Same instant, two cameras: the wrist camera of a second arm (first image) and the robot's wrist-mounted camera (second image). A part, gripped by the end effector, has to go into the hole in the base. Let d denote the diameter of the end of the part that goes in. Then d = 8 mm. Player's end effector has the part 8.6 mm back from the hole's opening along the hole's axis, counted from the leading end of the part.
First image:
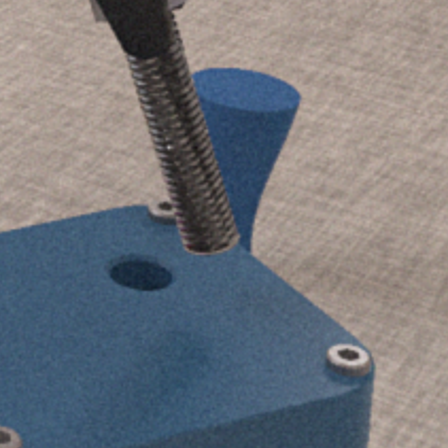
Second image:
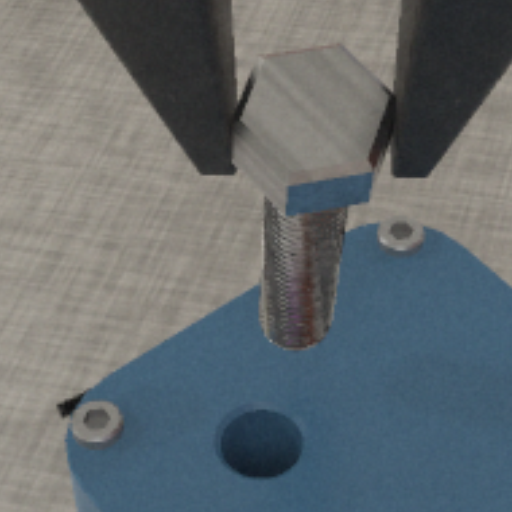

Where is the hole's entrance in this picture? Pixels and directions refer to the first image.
[141, 272]
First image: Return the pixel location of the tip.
[211, 242]
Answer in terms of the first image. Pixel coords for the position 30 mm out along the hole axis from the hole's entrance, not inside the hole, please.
[148, 88]
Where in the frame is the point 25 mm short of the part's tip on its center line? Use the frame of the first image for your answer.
[165, 87]
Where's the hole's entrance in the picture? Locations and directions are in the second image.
[261, 440]
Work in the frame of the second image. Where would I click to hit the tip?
[295, 318]
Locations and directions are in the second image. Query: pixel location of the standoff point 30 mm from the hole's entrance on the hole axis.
[256, 254]
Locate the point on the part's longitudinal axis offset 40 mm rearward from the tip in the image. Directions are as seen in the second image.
[312, 137]
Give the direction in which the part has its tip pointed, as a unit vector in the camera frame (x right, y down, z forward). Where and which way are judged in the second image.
[-0.07, 0.44, 0.89]
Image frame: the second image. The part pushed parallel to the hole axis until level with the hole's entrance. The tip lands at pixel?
[295, 367]
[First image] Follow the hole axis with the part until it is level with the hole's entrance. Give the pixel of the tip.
[208, 295]
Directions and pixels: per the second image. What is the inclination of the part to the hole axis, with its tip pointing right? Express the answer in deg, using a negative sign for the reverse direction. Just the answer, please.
-1.8
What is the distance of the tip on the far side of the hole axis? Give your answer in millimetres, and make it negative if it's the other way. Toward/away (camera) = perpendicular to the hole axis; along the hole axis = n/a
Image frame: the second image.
9.7
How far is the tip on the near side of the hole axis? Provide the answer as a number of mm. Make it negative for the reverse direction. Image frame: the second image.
-9.7
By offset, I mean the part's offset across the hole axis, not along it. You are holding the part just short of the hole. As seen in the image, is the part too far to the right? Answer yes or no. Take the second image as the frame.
Yes
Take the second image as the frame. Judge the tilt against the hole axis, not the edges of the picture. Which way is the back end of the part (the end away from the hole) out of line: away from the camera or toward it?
Toward it
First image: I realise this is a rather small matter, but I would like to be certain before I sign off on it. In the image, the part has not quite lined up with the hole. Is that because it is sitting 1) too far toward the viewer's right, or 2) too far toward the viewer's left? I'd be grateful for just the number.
1
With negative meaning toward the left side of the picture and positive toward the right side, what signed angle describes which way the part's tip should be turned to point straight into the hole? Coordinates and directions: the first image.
-16.6°
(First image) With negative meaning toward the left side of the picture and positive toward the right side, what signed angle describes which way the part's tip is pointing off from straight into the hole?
+16.6°
